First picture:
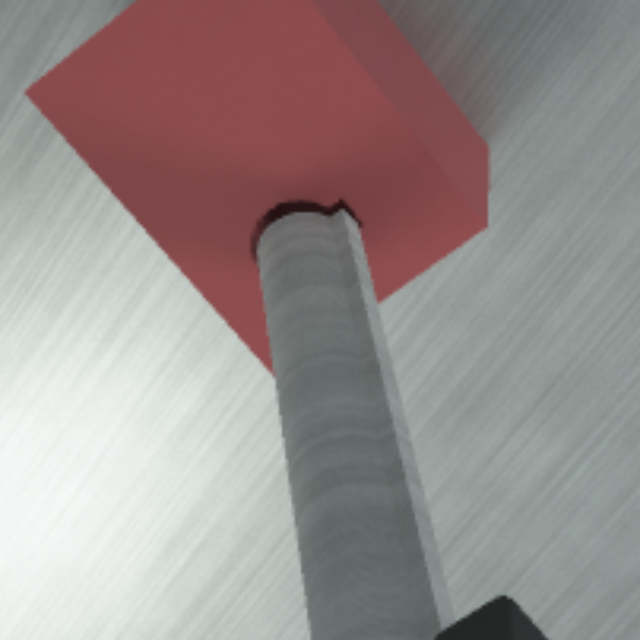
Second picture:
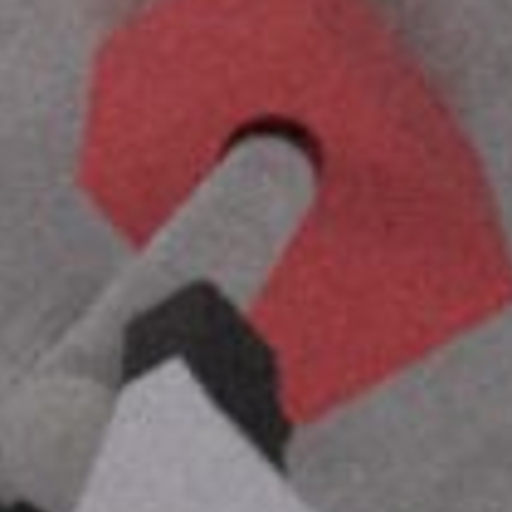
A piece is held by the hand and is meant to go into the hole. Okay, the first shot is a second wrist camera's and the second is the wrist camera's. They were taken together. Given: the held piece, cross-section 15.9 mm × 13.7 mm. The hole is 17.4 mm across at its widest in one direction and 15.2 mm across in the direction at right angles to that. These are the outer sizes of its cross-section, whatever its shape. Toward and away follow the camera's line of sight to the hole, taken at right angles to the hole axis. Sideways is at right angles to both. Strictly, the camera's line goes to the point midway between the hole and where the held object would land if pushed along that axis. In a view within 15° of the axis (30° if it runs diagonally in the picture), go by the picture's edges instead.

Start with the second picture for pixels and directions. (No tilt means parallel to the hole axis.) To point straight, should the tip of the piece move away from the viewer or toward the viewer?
toward
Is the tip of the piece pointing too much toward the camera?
No
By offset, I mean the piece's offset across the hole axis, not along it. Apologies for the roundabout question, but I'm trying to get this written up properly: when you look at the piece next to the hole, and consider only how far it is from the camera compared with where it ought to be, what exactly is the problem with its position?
It's too far from the camera
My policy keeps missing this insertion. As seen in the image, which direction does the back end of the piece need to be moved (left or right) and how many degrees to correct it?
Right, 11 degrees
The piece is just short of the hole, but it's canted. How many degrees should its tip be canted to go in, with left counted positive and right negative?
+11°
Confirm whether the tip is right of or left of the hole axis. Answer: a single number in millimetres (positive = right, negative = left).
-1
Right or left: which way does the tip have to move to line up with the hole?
right
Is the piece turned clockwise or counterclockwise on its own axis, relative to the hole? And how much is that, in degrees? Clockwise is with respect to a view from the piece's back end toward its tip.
0°
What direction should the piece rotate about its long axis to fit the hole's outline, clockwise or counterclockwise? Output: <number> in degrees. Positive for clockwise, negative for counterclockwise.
0
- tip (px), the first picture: (303, 250)
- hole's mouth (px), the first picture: (301, 248)
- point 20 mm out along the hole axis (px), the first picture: (282, 295)
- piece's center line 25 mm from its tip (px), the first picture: (322, 354)
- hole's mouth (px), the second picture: (271, 162)
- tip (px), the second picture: (267, 184)
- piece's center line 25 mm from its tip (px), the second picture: (232, 231)
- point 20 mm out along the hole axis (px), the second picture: (277, 236)
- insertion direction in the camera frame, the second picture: [0.00, -0.37, 0.93]
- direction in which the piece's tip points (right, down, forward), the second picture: [0.22, -0.10, 0.97]
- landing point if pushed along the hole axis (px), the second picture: (265, 169)
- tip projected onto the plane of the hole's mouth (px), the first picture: (306, 241)
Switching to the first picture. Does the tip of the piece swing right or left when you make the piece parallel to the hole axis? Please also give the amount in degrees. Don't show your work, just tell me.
right, 18°
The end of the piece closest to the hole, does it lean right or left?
It leans left.
